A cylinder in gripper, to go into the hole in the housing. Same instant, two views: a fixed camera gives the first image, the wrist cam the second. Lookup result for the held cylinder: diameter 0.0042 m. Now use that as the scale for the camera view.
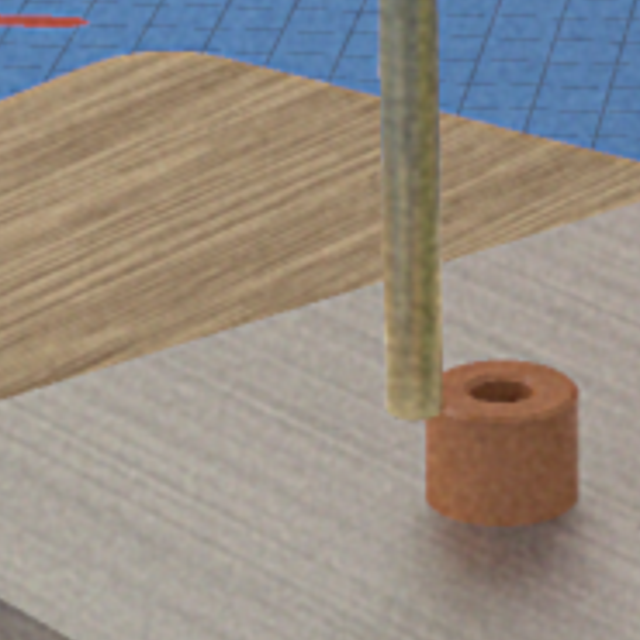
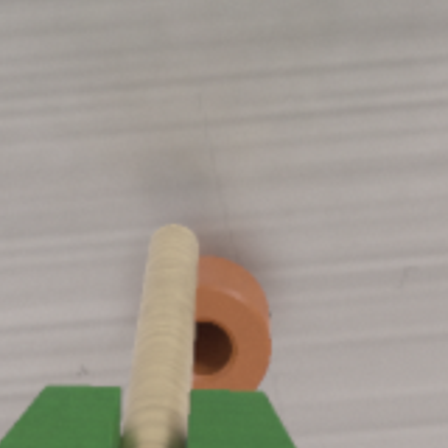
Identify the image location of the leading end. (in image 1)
x=415, y=410
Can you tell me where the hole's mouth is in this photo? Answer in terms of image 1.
x=501, y=387
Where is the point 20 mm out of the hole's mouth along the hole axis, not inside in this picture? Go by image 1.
x=499, y=133
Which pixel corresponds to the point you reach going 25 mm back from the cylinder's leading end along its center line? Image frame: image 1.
x=409, y=85
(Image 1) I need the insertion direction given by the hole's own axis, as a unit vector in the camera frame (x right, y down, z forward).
[0.00, 0.91, 0.40]
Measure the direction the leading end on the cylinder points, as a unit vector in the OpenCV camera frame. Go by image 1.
[-0.01, 0.91, 0.40]
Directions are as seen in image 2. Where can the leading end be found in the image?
x=173, y=247
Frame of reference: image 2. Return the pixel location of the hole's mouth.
x=204, y=350
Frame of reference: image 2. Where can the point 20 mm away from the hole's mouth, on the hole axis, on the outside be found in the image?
x=200, y=438
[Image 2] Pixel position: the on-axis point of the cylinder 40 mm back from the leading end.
x=156, y=424
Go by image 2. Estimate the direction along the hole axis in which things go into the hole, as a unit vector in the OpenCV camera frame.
[0.00, -0.14, 0.99]
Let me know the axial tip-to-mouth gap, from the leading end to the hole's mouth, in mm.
1 mm
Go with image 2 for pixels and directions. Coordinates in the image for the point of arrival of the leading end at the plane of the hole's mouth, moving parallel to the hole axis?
x=174, y=243
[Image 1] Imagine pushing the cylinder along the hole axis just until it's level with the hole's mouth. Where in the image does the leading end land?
x=415, y=428
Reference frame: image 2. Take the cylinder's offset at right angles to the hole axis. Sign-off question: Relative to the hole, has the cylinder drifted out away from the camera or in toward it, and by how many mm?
In toward the camera, 9 mm
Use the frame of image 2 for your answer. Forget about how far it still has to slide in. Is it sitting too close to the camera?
Yes
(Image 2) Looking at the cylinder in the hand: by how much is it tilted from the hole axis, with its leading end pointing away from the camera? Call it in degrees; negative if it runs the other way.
0.0
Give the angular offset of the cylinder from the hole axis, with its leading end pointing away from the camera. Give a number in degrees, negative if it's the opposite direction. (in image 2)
0.0
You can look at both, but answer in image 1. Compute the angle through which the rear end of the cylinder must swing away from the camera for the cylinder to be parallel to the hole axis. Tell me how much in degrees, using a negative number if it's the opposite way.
0.0
